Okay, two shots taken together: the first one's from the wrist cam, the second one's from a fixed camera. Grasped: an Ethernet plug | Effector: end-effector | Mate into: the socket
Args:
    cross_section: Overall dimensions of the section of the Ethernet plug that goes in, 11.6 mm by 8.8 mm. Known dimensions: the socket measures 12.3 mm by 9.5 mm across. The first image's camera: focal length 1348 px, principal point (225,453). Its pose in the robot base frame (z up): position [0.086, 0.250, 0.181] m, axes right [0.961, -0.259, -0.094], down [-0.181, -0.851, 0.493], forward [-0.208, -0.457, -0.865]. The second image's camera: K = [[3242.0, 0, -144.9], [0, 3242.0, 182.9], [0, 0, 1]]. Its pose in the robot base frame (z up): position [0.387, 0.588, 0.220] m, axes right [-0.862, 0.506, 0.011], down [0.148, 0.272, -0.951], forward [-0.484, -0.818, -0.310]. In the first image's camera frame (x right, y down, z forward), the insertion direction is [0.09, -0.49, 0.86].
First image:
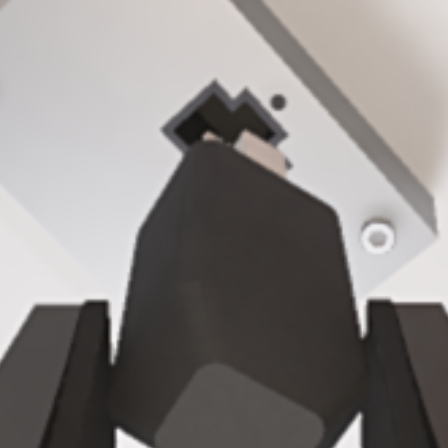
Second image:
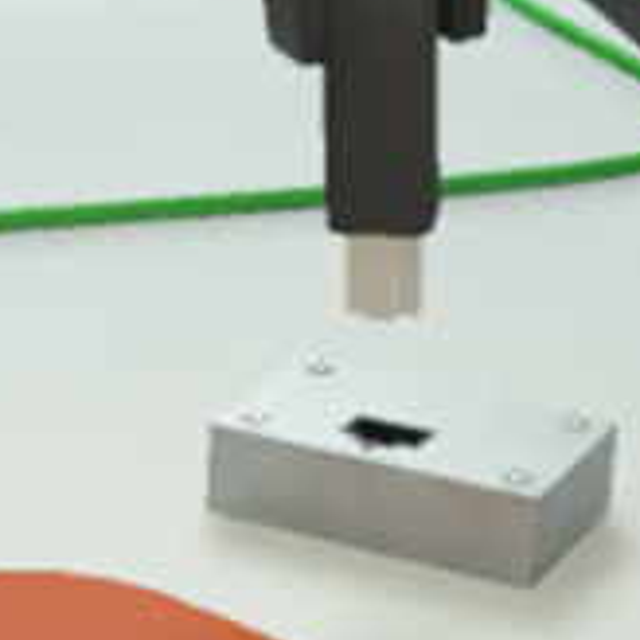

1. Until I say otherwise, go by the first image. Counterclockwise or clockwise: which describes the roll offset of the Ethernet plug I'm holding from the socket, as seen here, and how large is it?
Counterclockwise, 16°.
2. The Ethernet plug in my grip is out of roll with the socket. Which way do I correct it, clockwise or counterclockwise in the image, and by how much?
Clockwise, by 16°.
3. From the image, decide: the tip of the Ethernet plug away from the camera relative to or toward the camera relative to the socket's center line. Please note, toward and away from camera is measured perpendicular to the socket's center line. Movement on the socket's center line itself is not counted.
toward
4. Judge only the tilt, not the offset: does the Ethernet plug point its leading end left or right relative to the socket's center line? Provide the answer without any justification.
left
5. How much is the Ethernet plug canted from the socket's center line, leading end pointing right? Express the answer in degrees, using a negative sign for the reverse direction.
-5
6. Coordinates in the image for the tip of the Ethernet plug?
(237,183)
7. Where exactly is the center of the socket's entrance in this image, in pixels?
(226,147)
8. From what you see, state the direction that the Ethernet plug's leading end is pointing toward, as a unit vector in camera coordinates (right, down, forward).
[0.01, -0.50, 0.87]
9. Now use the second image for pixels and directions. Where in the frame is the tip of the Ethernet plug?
(385,308)
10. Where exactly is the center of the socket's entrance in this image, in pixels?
(387,431)
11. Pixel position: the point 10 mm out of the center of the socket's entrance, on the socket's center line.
(391,375)
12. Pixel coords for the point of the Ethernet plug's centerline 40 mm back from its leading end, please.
(380,73)
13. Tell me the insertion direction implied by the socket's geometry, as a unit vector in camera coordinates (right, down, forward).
[-0.01, 0.95, 0.31]
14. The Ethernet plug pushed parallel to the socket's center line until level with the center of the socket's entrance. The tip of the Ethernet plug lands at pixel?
(376,440)
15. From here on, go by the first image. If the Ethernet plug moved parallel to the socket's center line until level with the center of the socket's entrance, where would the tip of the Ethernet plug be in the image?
(253,124)
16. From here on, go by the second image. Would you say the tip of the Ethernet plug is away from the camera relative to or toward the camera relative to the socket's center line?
toward
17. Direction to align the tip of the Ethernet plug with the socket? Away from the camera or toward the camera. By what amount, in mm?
away, 4.2 mm
